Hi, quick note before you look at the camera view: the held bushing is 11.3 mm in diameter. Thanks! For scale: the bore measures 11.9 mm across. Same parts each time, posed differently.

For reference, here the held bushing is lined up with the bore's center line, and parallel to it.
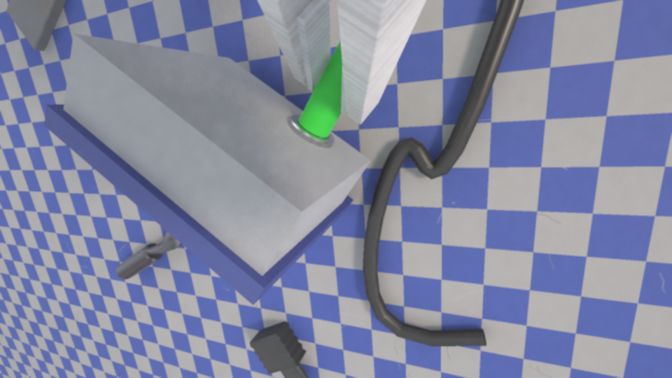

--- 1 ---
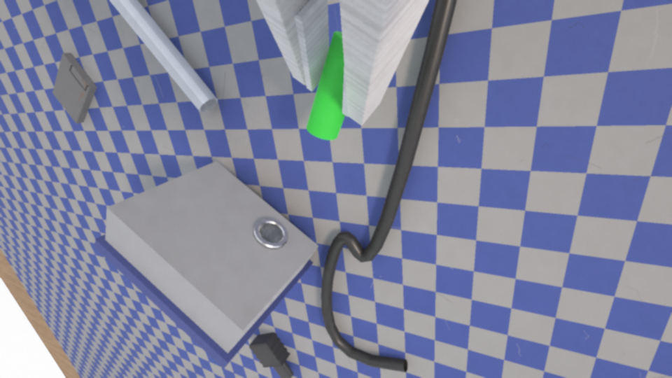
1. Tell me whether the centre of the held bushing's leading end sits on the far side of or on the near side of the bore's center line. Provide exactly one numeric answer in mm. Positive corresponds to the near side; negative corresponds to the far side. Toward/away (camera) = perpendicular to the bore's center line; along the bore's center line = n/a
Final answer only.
5.6
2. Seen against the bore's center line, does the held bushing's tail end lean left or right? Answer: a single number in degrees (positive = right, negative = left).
-9.6
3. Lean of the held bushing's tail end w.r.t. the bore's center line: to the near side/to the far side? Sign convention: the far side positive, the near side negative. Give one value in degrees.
2.2
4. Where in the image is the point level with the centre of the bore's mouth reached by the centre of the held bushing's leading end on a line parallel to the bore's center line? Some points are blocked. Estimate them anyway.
(264, 238)

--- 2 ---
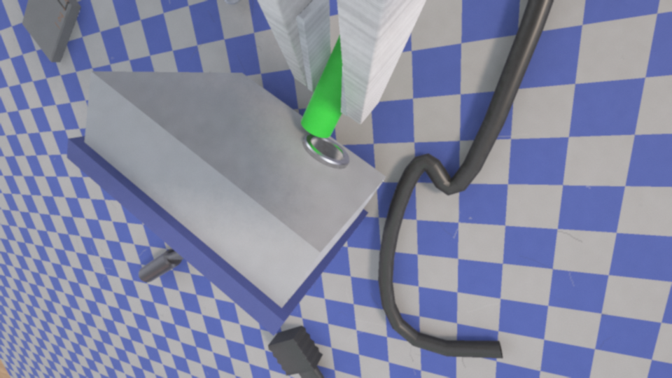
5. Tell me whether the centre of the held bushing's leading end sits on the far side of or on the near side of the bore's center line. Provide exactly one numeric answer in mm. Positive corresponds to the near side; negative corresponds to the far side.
-5.0
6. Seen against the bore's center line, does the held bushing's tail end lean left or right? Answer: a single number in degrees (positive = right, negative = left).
-1.5
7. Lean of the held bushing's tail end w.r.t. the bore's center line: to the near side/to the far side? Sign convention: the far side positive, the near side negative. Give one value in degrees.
-3.9
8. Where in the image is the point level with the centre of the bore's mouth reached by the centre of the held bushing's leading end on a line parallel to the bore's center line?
(313, 133)

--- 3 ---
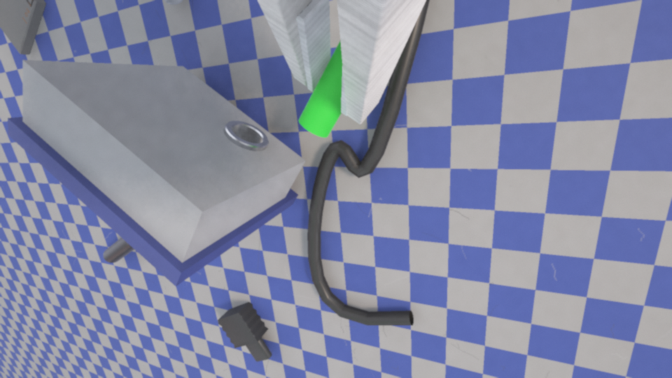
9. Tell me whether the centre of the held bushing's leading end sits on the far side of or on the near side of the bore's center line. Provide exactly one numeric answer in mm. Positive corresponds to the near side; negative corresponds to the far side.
11.1
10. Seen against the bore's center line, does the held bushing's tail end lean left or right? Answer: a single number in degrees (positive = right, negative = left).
0.7
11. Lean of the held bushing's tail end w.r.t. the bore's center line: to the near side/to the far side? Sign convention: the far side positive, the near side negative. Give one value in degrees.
3.0
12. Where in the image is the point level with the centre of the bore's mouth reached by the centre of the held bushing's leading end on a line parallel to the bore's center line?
(290, 169)

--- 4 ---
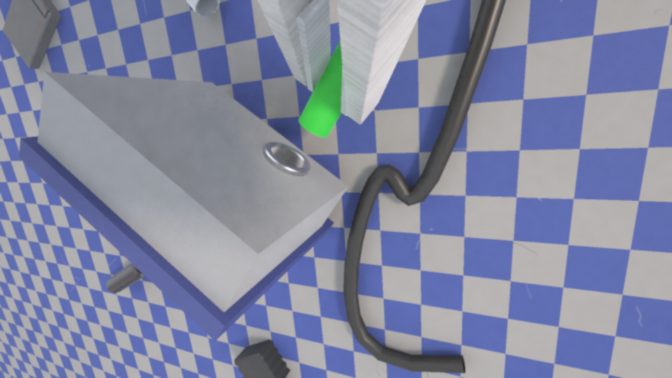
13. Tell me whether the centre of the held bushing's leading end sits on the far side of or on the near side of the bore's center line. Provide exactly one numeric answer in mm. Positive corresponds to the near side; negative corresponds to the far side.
-4.3
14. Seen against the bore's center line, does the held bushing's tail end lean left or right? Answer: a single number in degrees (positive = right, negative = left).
0.1
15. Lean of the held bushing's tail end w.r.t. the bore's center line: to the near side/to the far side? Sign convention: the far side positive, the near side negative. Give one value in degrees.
-0.2
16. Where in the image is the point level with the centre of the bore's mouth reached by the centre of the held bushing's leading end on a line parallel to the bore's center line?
(298, 155)

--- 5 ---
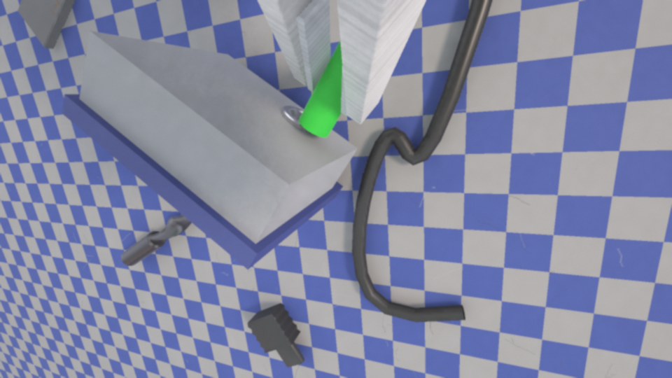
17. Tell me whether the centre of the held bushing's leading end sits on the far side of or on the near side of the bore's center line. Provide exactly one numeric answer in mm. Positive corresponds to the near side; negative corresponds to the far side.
11.6
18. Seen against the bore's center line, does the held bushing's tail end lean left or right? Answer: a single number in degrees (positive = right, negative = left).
0.0
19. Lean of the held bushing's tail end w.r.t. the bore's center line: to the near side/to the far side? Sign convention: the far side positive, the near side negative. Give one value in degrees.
0.0
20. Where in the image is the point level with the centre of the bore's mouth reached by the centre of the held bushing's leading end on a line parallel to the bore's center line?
(310, 133)
